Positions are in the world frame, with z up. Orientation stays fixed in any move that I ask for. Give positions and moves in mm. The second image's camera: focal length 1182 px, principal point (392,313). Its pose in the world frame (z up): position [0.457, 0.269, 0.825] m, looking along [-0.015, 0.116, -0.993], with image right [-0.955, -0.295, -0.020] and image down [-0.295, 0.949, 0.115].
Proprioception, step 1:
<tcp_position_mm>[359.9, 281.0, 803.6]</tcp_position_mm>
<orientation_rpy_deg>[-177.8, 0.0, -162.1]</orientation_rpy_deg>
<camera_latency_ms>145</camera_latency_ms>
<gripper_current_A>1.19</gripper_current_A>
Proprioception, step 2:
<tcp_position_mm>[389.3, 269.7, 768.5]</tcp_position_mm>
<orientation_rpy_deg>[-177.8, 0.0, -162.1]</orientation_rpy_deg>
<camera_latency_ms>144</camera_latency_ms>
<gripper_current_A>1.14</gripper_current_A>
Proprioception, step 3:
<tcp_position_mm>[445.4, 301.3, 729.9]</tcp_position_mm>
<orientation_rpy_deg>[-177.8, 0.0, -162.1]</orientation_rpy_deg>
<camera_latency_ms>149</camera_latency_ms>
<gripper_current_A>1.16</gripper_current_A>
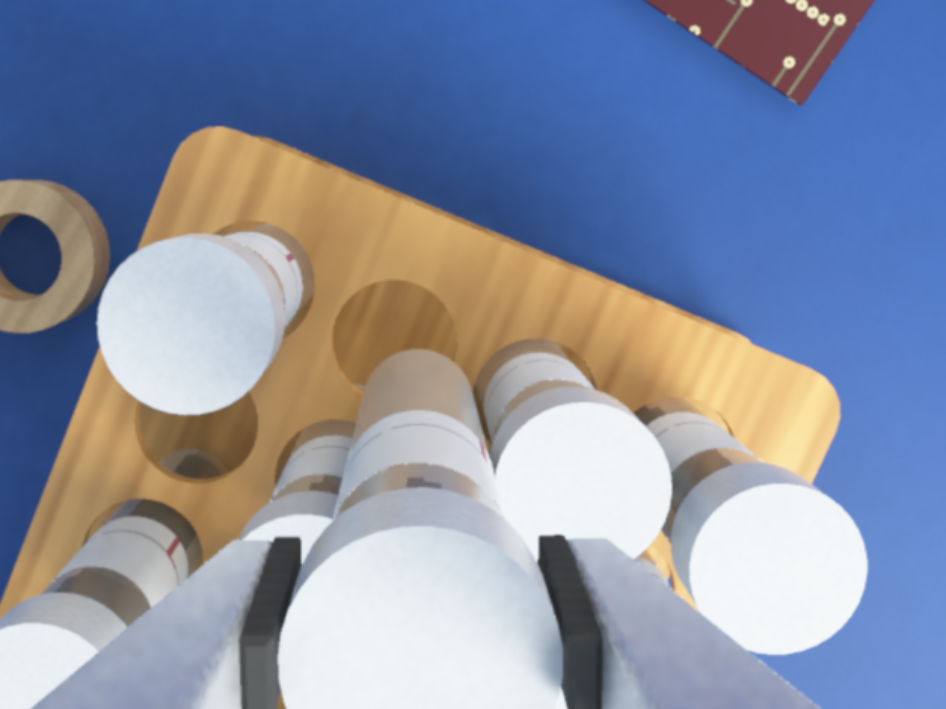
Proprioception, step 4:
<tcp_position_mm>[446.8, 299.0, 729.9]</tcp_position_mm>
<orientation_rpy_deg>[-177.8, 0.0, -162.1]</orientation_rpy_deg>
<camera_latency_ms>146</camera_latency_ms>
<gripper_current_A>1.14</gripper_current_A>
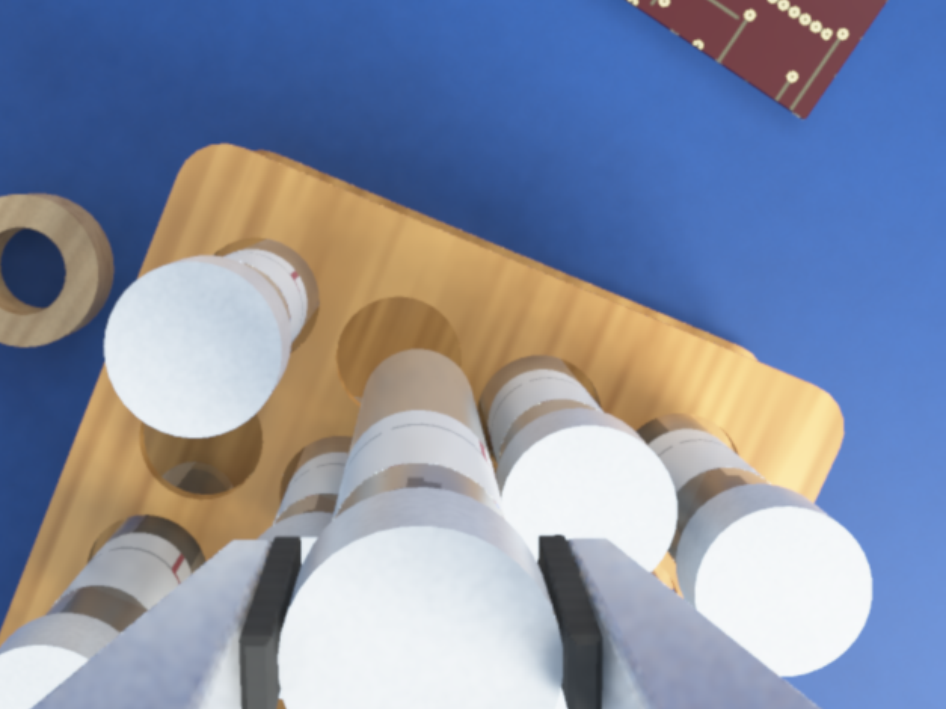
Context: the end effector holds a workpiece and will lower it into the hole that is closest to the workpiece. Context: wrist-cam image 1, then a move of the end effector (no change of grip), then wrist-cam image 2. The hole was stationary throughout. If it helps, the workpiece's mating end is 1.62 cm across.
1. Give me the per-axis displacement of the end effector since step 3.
[1.4, -2.3, 0.0]
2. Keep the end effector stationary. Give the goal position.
[446.8, 299.0, 729.9]
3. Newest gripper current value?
1.14 A
